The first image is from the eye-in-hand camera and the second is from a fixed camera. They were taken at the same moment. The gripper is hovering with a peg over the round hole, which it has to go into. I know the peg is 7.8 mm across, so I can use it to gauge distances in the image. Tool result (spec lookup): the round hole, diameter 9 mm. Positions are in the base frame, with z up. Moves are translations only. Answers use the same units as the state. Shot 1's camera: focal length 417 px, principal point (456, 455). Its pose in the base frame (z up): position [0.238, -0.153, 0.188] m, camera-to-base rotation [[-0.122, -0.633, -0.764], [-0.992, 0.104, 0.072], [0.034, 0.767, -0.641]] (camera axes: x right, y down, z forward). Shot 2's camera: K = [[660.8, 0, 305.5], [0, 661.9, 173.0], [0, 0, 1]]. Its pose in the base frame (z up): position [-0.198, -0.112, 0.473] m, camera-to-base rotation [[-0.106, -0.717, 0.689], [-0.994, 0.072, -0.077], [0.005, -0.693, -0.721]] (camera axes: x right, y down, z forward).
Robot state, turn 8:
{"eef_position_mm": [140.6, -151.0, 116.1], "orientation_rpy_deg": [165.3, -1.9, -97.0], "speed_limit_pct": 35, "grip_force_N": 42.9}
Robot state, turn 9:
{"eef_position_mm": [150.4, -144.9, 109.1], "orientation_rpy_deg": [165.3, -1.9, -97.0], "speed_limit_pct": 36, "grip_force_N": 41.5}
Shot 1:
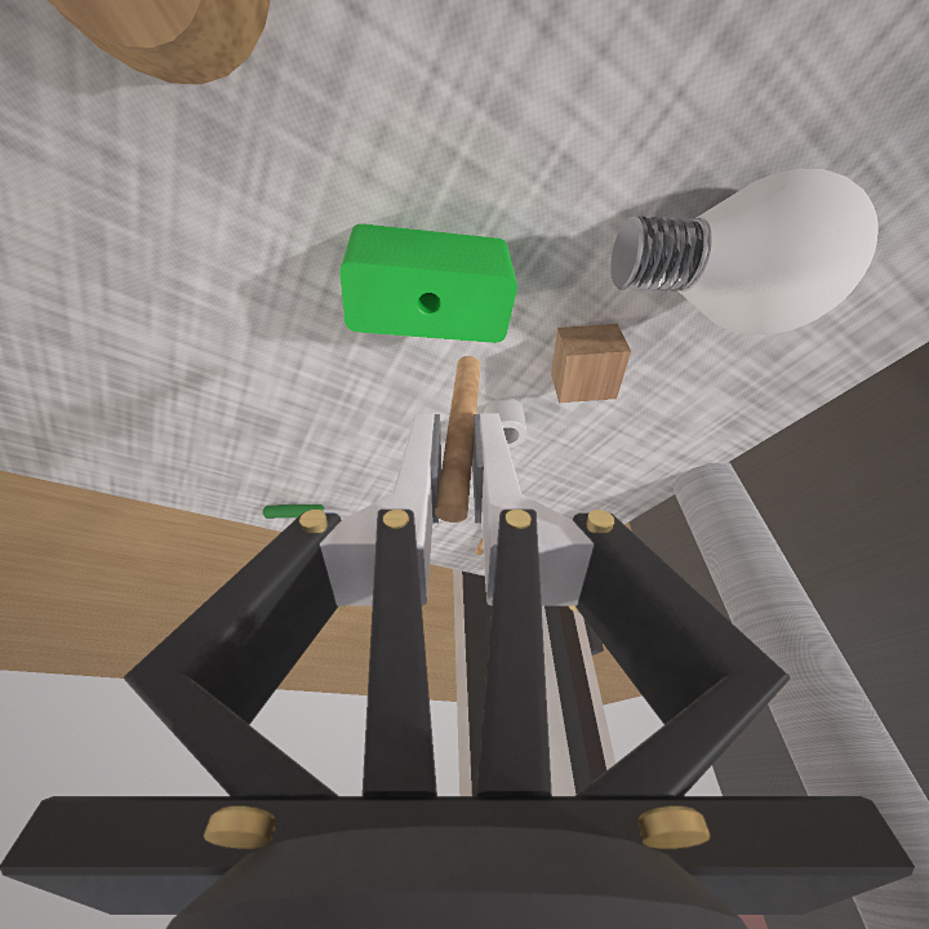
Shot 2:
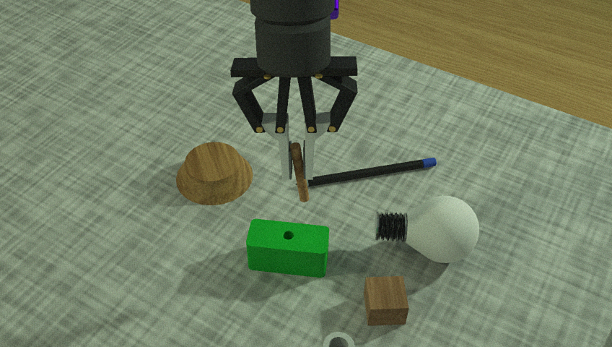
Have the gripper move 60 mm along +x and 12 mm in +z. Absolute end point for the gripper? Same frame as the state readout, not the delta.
[210.4, -144.9, 121.1]

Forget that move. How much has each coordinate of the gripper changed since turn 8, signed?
[9.8, 6.1, -7.0]

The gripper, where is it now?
[150.4, -144.9, 109.1]
